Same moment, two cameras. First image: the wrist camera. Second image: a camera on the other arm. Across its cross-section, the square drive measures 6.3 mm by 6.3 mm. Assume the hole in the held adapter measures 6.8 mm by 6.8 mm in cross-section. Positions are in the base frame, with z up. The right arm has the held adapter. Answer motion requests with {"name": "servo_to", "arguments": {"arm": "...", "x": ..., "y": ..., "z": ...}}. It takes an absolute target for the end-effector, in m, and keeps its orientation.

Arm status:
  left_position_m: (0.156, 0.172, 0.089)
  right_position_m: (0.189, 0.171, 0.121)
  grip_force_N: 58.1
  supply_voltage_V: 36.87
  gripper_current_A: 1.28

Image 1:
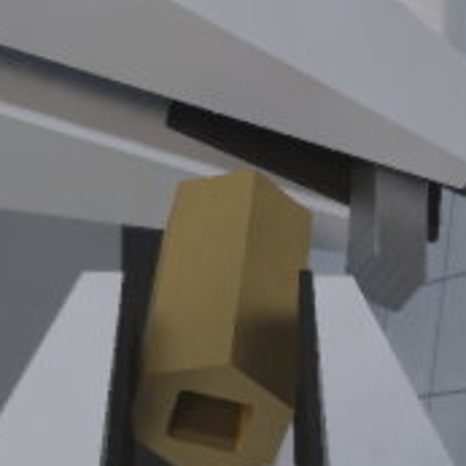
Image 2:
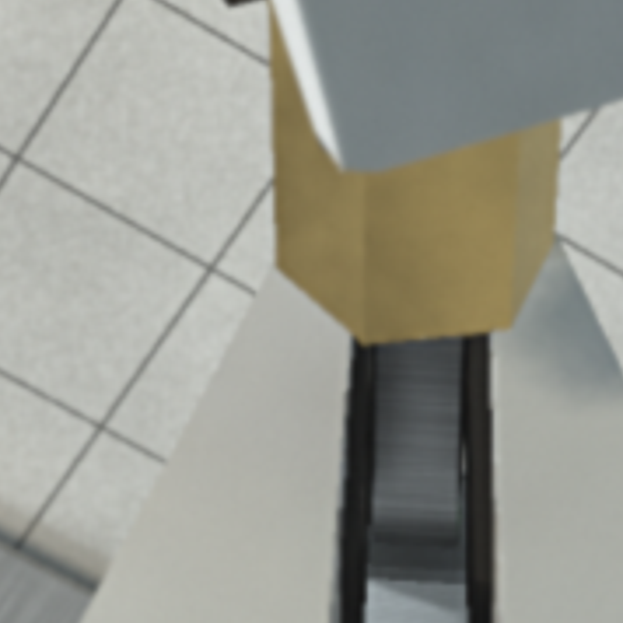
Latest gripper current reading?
1.28 A

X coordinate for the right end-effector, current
0.189
